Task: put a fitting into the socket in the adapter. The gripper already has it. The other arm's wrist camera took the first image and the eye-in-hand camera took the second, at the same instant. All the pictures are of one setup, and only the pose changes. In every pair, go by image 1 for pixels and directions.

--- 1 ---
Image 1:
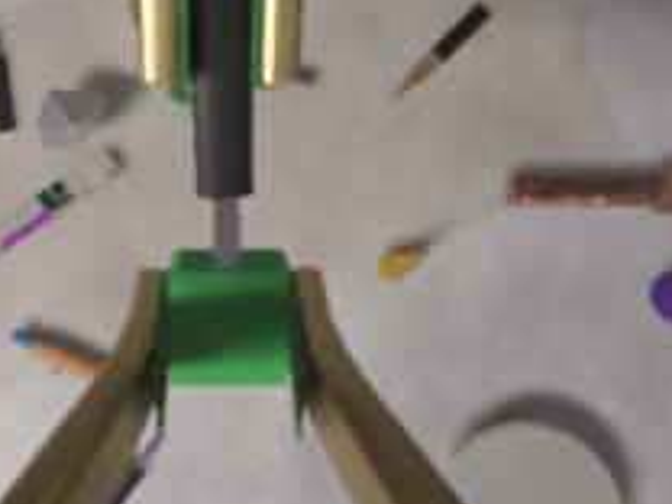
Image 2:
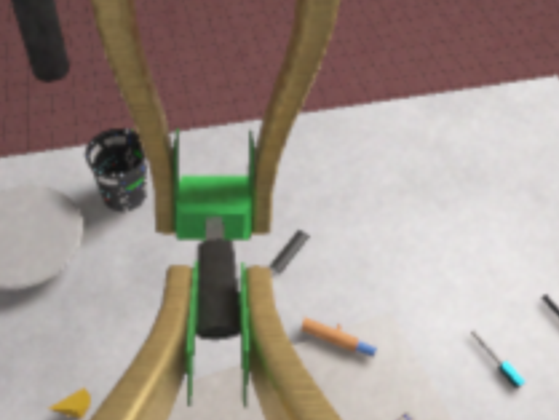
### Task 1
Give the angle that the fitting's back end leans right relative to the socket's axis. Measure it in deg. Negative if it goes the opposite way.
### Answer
-1
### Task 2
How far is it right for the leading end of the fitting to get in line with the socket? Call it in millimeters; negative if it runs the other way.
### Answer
0.0
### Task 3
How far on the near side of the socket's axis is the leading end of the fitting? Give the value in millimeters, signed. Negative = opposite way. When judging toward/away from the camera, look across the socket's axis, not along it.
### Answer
2.9
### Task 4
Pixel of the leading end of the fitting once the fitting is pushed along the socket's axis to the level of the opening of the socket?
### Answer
[227, 265]

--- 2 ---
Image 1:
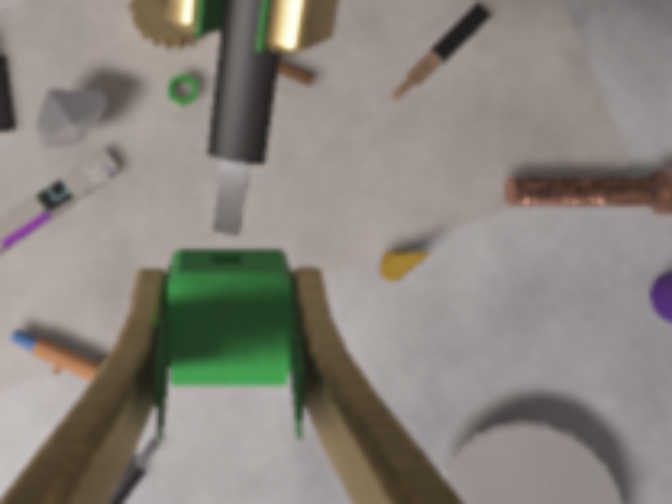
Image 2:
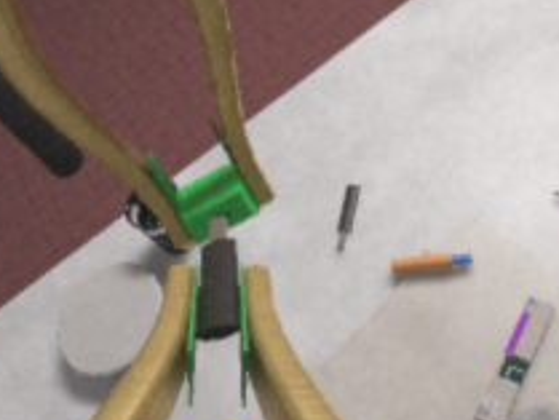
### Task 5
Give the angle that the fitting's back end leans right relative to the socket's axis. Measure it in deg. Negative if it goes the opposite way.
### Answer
7
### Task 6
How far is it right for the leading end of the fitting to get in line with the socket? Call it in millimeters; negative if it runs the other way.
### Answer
0.1
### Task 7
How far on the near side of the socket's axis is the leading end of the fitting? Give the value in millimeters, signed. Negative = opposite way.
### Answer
3.5
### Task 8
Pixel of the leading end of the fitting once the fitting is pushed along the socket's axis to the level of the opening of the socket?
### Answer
[226, 267]

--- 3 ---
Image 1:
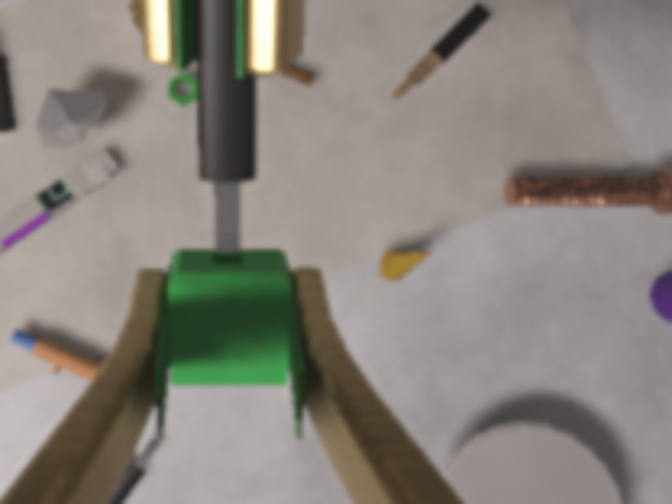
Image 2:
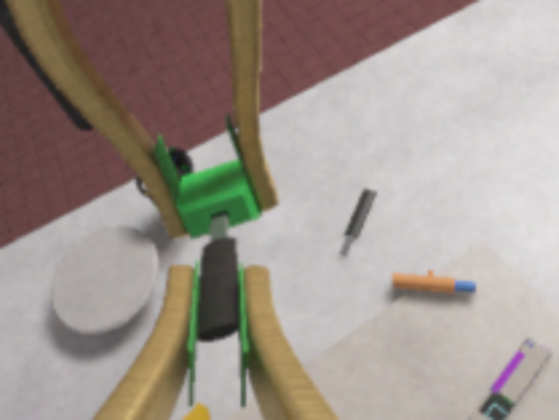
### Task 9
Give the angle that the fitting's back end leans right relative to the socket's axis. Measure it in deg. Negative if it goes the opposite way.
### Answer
0
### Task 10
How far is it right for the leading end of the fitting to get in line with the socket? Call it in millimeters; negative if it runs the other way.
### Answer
-0.1
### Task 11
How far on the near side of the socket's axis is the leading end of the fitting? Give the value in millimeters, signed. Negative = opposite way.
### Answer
0.0
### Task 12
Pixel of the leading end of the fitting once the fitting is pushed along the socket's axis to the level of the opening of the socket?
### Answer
[227, 258]
